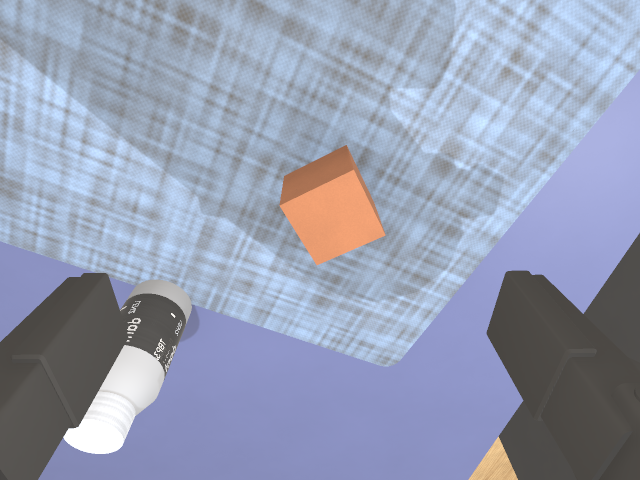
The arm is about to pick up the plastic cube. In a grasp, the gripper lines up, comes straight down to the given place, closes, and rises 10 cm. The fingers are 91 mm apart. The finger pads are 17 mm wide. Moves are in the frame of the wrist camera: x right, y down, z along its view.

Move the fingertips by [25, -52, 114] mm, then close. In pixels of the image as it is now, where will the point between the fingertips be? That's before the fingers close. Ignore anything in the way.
[361, 173]

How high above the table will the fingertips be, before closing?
14 mm

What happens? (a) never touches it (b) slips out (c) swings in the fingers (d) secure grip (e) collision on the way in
d
